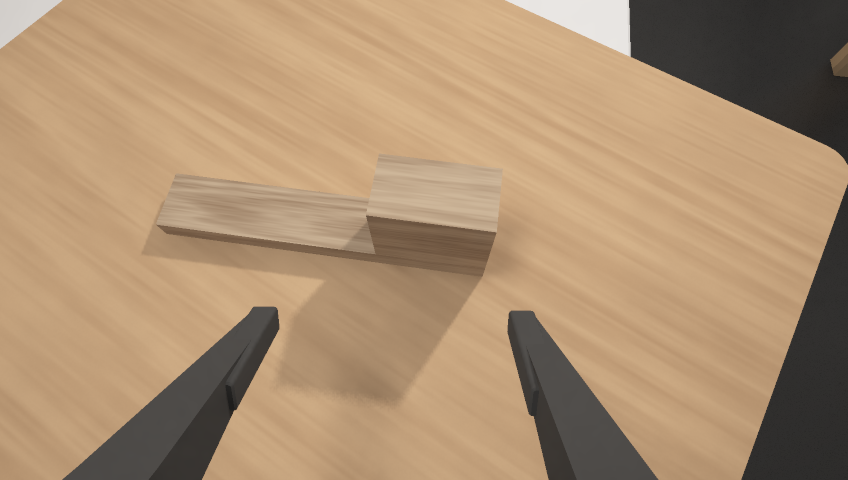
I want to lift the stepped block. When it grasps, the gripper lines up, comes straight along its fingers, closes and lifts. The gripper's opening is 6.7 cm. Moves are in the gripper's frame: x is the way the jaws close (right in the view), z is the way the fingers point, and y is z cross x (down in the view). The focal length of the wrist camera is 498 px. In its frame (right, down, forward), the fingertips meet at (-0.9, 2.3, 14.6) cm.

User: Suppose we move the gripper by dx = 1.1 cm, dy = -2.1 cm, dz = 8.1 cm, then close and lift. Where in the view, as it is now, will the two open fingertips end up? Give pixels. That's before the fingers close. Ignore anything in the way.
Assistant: (354, 177) and (511, 179)

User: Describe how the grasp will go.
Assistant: It's held firmly, and lifts cleanly.

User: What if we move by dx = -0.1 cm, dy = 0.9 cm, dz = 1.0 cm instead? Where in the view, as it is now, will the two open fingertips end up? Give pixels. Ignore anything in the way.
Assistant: (289, 325) and (499, 329)

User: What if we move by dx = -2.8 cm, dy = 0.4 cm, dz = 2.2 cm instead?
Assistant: (216, 293) and (414, 296)

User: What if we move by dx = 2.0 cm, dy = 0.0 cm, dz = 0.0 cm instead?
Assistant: (346, 319) and (575, 322)

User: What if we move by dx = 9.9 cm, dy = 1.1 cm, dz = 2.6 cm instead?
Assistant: (585, 311) and (779, 314)

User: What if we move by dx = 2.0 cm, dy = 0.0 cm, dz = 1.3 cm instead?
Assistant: (352, 297) and (563, 300)

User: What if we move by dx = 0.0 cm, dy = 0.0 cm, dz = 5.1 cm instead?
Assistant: (316, 250) and (489, 253)

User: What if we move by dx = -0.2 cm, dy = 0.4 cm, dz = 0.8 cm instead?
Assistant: (281, 316) and (497, 319)

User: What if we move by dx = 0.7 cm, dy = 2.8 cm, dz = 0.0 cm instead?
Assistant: (310, 396) and (524, 400)
